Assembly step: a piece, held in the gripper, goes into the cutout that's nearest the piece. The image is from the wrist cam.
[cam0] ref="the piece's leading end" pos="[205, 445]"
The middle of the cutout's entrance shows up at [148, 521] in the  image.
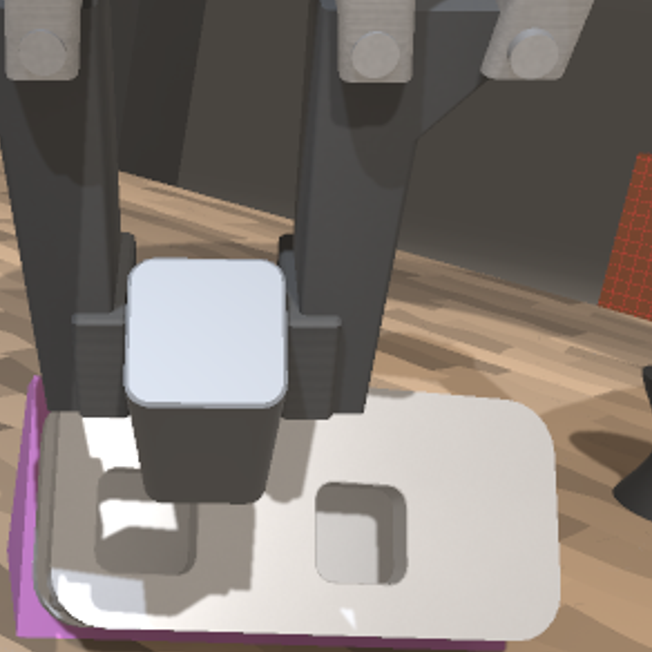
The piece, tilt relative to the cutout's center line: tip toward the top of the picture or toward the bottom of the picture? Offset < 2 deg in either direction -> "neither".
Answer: down
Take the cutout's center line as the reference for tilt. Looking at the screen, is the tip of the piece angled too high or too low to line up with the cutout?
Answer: Too low
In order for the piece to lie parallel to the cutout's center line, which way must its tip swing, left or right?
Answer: left
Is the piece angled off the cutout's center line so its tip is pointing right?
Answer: yes
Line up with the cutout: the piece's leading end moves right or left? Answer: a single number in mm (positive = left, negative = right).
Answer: -4
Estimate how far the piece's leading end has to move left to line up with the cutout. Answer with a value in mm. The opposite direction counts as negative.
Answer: -4
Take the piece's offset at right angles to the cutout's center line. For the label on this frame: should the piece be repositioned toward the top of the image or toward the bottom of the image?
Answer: Bottom
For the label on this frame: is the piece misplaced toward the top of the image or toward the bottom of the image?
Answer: Top
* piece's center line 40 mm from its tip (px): [206, 350]
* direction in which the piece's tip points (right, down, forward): [0.00, 0.36, 0.93]
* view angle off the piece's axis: 16 deg
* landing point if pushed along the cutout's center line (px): [130, 485]
